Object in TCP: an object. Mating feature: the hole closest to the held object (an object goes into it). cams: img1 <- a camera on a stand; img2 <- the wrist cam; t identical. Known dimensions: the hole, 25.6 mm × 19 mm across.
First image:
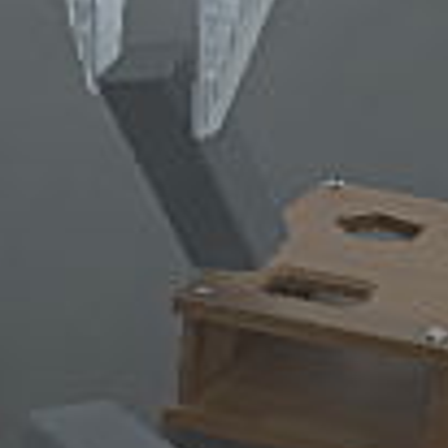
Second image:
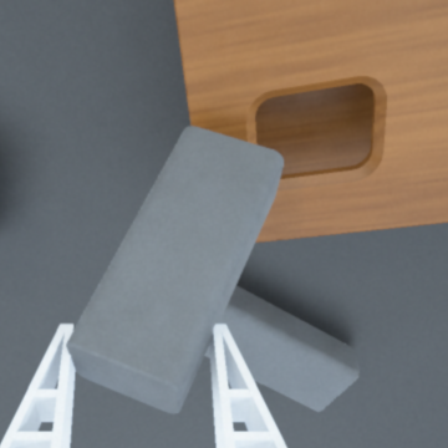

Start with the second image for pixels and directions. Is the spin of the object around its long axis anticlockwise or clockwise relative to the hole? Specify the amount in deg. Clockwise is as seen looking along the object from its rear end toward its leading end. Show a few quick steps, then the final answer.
Across its leading end, its midline runs from (185,150) to (277,178)
Matched to the hole, that would run from (186,160) to (278,168)
So it's rolled about 16° clockwise
Final answer: clockwise, 16°
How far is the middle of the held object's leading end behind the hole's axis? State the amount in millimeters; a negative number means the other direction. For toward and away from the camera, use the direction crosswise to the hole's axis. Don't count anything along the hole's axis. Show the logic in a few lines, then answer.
The second image: leading end at (230,164), hole at (314,137)
The first image: leading end at (242,250), hole at (313,285)
Let g be the gap along the axis, d the offset away from the second image's camera, and s the offset to the right in the second image
s ≈ -18.7 mm
In the second image it looks -1.1 mm out along the axis: 0.34 g + 0.92 d + 0.18 s = -1.1
In the first image it looks 7.0 mm out along the axis: 0.94 g - 0.32 d - 0.08 s = 7.0
Solving: g = 5.9 mm, d = 0.3 mm
Final answer: 0.3
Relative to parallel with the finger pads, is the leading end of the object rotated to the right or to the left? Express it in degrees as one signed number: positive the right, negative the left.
24
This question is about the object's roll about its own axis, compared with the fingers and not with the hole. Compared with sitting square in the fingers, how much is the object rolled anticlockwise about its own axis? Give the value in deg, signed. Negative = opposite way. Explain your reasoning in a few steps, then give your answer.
Across its leading end, its midline runs from (185,150) to (277,178)
Square in the fingers, that would run from (185,148) to (277,180)
So it's rolled about 3° anticlockwise
Final answer: 3
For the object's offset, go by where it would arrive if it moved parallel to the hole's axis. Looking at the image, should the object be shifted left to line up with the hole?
No
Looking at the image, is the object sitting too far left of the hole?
Yes
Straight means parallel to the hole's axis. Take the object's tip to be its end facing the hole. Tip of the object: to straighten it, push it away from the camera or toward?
Away
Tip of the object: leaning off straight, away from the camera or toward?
Toward
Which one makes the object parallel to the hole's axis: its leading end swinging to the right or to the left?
left
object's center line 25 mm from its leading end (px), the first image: (201,169)
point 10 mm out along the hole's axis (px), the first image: (317,247)
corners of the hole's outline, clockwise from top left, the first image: (251,287), (277,265), (375,284), (351,306)
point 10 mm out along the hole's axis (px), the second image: (319,154)
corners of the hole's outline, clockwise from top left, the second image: (253,102), (378,82), (372,171), (259,185)
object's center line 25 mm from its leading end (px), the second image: (188,250)
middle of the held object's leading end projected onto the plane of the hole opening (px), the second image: (231,154)
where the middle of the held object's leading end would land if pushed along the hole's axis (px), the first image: (240,273)
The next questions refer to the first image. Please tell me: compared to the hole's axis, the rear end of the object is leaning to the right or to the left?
left
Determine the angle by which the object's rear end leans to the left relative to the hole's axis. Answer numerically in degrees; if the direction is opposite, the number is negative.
27
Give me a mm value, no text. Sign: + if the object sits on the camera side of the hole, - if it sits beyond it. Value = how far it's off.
-4.7
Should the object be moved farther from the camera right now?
No
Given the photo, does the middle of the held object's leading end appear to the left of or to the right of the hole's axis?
left
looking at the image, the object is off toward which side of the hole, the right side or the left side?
the left side
